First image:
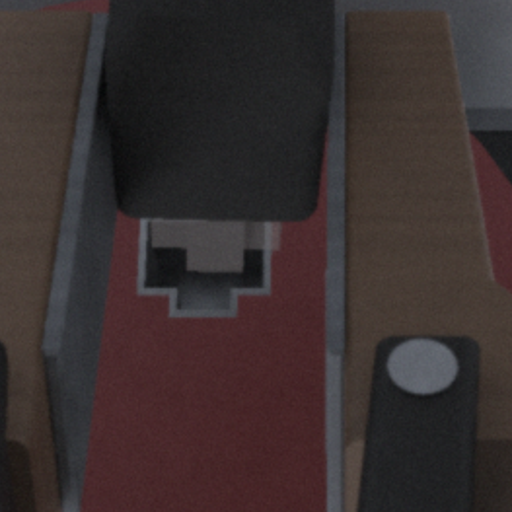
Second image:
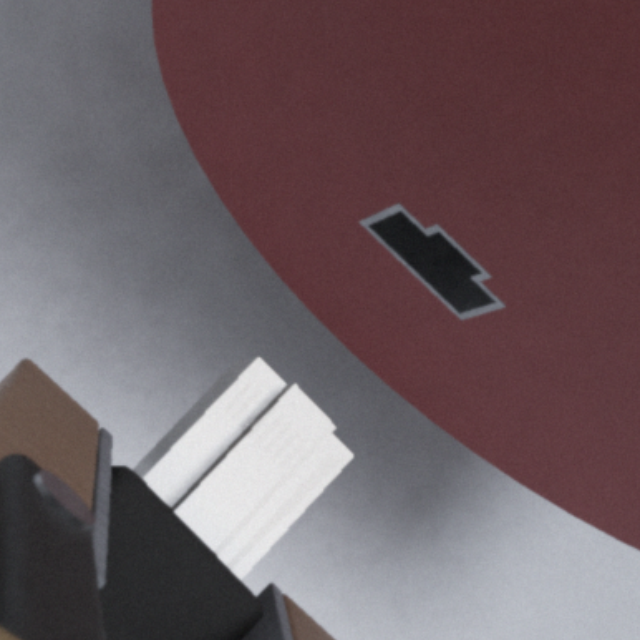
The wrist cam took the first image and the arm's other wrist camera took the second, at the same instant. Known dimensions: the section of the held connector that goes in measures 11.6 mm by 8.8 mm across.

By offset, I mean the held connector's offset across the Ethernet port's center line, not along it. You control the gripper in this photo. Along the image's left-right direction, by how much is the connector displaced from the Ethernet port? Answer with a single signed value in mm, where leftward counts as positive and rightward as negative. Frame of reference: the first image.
-1.8 mm
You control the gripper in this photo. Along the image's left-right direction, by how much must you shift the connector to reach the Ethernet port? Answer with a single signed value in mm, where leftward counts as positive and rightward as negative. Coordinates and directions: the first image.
+1.8 mm
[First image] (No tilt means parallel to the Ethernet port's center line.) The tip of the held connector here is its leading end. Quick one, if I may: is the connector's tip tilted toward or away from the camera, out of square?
Toward
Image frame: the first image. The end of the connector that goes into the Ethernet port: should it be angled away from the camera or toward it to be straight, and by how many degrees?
Away from the camera, 4.0°
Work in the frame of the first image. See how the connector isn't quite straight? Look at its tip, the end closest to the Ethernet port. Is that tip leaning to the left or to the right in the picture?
Left
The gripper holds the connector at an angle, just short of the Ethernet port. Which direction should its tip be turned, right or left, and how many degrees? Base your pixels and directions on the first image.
Right, 4.3 degrees
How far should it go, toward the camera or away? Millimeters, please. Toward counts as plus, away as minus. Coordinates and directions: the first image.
-3.0 mm
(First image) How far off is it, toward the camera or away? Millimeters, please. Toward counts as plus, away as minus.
+3.0 mm
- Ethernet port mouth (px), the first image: [204, 254]
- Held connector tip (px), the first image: [216, 215]
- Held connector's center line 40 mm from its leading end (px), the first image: [222, 3]
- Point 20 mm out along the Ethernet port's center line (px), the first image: [192, 187]
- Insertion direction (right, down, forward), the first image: [0.00, 0.50, 0.87]
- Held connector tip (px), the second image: [295, 405]
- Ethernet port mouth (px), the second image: [431, 263]
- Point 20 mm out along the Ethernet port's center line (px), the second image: [301, 428]
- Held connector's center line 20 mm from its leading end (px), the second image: [134, 577]
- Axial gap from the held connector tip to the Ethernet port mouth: 19.8 mm
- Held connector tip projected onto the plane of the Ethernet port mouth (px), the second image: [426, 240]
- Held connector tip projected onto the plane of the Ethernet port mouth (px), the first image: [227, 279]
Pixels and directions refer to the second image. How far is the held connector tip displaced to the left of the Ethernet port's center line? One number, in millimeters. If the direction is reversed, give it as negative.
+1.6
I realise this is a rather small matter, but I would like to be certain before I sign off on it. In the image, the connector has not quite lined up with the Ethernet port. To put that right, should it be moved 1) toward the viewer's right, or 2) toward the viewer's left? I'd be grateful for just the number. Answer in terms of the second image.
1
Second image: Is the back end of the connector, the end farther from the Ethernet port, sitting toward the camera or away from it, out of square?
Away from it
